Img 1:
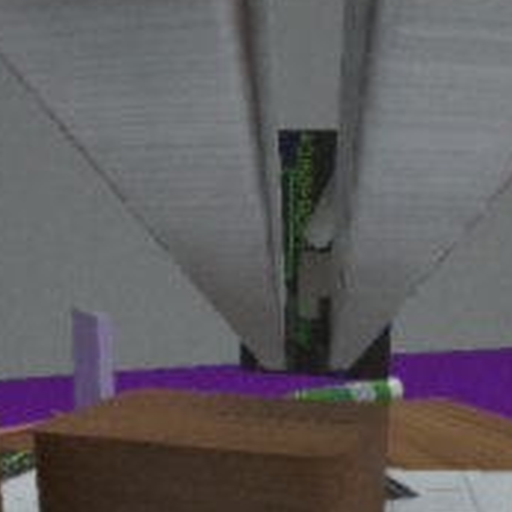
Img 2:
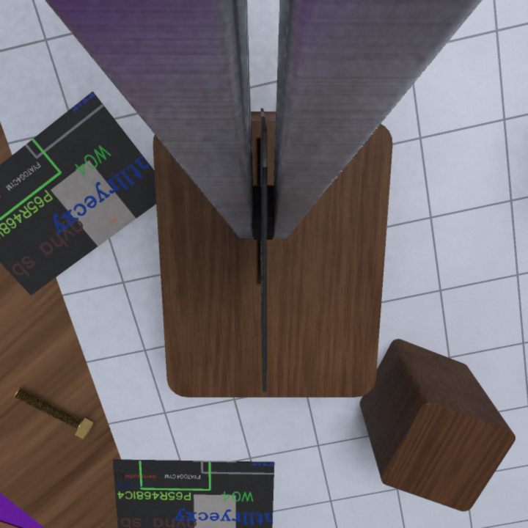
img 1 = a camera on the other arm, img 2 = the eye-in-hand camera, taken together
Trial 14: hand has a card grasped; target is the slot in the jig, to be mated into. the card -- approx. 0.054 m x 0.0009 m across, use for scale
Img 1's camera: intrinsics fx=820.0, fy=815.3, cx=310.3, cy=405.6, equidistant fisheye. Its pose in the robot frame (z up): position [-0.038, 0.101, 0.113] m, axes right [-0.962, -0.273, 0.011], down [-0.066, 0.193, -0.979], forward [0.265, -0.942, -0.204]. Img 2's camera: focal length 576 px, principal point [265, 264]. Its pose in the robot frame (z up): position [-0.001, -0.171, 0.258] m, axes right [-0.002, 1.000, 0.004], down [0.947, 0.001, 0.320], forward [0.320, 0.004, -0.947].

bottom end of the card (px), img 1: [313, 376]
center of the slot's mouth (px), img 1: [279, 417]
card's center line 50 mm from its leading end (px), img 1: [316, 233]
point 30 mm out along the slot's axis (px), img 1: [280, 334]
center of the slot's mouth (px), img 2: [260, 214]
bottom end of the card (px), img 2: [261, 190]
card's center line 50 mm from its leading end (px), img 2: [263, 226]
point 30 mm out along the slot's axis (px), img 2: [260, 237]
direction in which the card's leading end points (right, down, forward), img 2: [-0.01, -0.31, 0.95]
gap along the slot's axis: 15.9 mm
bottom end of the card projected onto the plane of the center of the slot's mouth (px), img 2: [262, 182]
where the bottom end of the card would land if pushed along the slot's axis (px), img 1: [312, 420]
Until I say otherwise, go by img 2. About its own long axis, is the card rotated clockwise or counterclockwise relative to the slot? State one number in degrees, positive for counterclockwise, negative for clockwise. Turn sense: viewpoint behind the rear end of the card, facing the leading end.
0
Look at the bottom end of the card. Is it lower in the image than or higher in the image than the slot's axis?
higher
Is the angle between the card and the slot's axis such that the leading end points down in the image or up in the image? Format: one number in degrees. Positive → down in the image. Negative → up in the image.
1
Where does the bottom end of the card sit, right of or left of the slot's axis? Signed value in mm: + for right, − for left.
0.6
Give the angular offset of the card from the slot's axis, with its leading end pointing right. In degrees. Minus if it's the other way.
0
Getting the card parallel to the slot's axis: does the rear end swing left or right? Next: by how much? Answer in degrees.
0 deg
